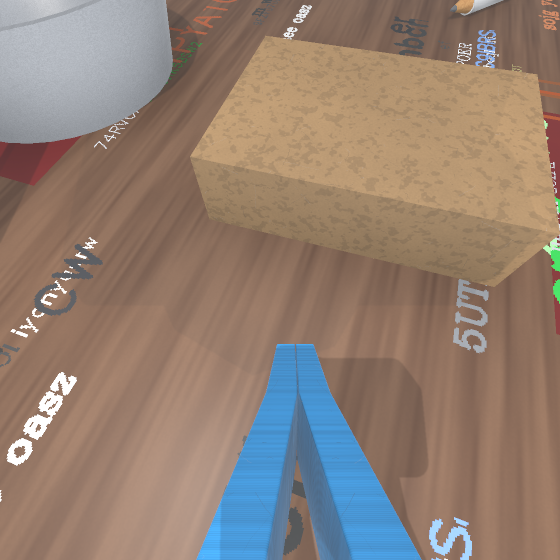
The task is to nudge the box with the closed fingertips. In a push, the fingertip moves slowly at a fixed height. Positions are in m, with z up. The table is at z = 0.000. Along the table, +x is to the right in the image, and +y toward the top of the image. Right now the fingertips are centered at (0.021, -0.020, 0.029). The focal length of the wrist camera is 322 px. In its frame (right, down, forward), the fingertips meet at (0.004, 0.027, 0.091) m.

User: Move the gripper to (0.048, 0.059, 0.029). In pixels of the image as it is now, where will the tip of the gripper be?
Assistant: (357, 174)

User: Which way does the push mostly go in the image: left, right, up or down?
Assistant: up

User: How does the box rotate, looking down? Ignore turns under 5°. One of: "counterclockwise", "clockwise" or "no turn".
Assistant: no turn

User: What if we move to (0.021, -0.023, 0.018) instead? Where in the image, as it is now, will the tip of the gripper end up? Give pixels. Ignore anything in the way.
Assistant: (294, 393)

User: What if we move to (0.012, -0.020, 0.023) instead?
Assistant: (264, 379)

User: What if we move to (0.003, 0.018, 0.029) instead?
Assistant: (239, 261)

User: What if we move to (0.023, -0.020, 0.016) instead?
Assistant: (301, 384)

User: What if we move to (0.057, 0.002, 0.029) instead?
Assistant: (407, 304)
